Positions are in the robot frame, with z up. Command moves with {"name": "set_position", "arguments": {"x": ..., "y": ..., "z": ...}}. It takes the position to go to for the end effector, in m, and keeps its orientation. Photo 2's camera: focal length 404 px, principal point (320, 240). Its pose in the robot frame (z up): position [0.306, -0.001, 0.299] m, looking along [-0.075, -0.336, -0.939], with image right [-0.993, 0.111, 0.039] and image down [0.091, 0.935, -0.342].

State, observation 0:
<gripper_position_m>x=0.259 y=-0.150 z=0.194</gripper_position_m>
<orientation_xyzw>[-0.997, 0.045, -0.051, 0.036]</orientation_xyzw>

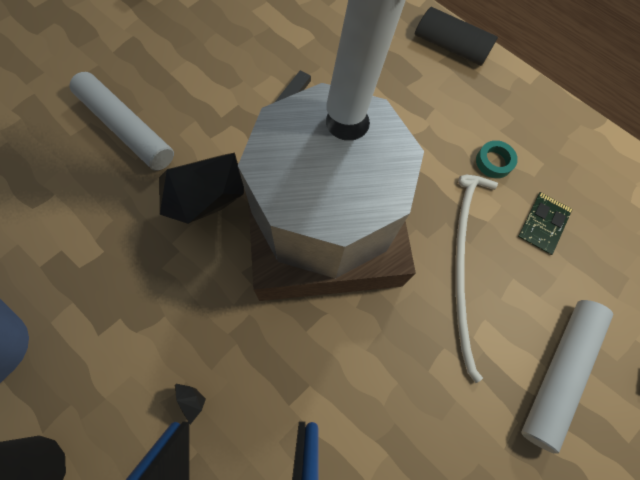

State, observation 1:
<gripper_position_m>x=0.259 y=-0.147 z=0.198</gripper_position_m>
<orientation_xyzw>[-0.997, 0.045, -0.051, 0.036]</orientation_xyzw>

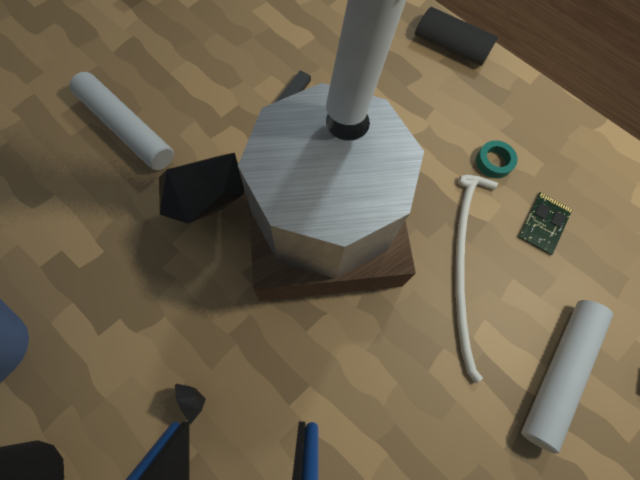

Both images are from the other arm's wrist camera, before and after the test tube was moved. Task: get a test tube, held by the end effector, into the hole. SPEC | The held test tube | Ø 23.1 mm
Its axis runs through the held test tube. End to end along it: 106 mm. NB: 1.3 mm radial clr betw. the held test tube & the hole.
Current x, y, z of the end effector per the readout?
x=0.259 y=-0.147 z=0.198
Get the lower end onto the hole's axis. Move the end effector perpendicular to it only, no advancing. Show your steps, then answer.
Now at x=0.259 y=-0.147 z=0.198
Move by x=-0.002 y=-0.001 z=0.000
x: 0.259 - 0.002 = 0.257
y: -0.147 - 0.001 = -0.148
z: 0.198 + 0.000 = 0.198
Answer: {"name": "set_position", "arguments": {"x": 0.257, "y": -0.148, "z": 0.198}}
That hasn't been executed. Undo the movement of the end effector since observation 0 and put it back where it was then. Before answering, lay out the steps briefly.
Now at x=0.259 y=-0.147 z=0.198
Move by x=0.000 y=-0.003 z=-0.004
x: 0.259 + 0.000 = 0.259
y: -0.147 - 0.003 = -0.150
z: 0.198 - 0.004 = 0.194
Answer: {"name": "set_position", "arguments": {"x": 0.259, "y": -0.150, "z": 0.194}}
